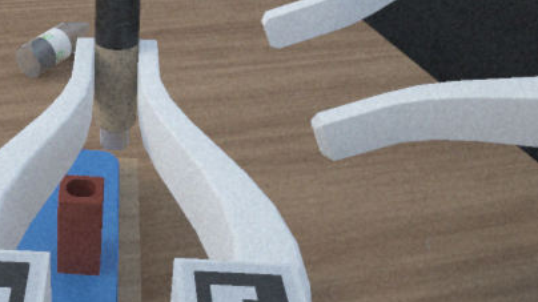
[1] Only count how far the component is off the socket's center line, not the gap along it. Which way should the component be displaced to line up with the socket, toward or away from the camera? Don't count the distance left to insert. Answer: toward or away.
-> away
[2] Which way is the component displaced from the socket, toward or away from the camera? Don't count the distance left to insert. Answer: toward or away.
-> toward
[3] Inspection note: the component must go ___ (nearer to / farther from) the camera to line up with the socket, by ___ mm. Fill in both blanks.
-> Farther from, 2.8 mm
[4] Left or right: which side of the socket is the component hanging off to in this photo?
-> right
